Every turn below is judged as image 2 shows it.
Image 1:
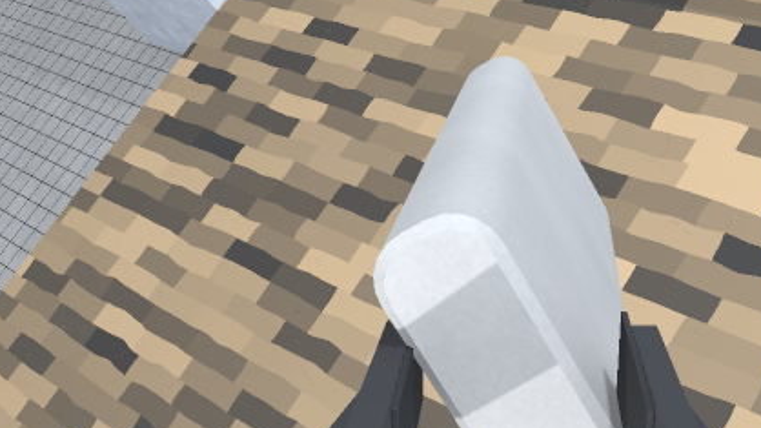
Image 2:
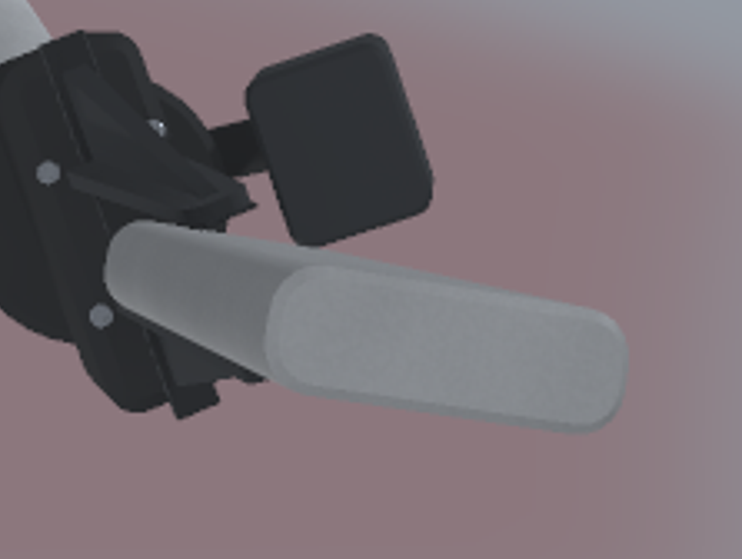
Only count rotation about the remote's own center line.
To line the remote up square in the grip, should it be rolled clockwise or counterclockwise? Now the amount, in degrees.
Counterclockwise, 31 degrees
